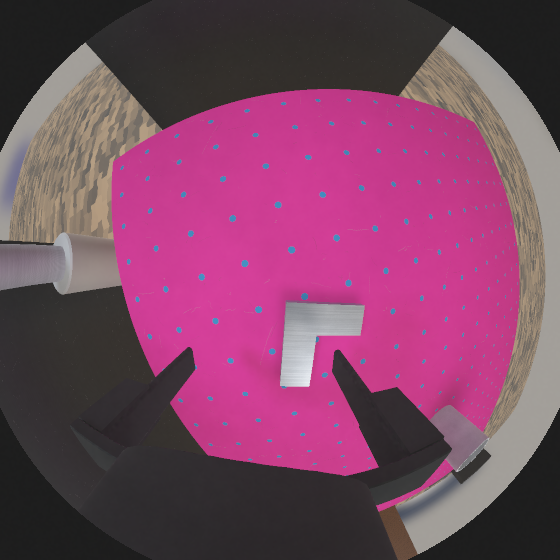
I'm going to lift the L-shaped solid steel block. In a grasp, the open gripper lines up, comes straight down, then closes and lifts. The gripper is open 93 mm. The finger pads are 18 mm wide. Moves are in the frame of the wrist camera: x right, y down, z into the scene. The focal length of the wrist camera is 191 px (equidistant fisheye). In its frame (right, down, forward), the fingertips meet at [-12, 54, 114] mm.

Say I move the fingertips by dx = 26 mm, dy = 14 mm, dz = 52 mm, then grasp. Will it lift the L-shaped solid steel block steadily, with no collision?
Yes.

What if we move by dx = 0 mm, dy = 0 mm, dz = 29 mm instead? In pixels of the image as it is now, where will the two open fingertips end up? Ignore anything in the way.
[208, 346] and [323, 347]

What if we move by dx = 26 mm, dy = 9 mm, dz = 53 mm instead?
[244, 347] and [343, 345]

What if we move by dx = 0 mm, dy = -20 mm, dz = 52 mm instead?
[216, 316] and [318, 317]

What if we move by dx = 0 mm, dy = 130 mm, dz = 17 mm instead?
[223, 457] and [313, 459]
